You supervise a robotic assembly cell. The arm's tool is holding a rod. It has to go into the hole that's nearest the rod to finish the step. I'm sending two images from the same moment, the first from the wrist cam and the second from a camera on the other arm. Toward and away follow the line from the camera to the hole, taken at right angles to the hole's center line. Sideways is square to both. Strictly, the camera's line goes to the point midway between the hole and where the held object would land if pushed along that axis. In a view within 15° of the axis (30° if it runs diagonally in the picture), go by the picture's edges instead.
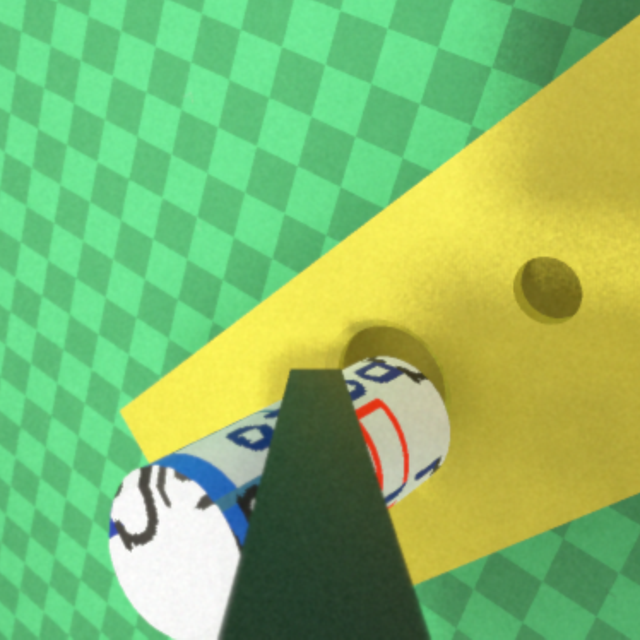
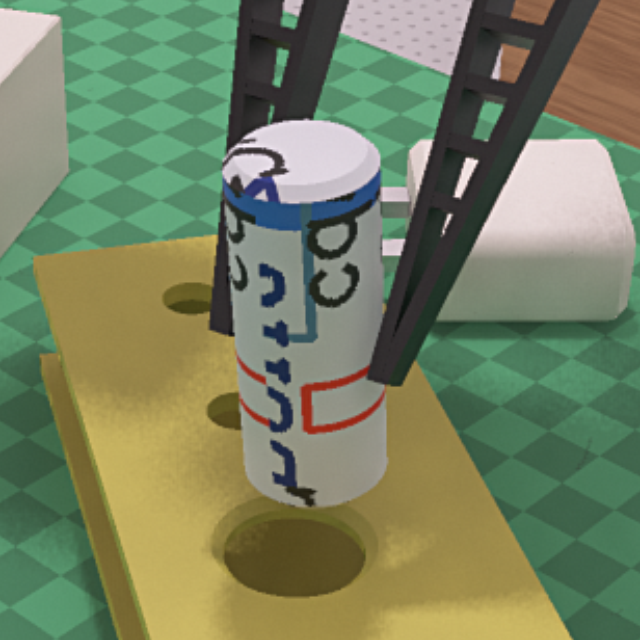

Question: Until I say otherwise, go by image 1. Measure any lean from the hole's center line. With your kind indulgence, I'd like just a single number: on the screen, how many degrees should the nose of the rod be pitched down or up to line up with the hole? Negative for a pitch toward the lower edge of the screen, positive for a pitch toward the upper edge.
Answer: +4°
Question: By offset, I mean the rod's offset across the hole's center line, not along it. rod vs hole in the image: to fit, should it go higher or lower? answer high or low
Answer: high
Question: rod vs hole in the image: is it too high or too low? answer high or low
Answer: low
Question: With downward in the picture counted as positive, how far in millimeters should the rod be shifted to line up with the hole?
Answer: -5.2 mm
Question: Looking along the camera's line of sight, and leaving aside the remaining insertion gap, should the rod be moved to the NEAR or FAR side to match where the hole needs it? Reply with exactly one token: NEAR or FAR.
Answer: FAR
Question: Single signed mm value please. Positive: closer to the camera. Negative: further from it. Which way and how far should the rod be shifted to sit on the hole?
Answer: -4.9
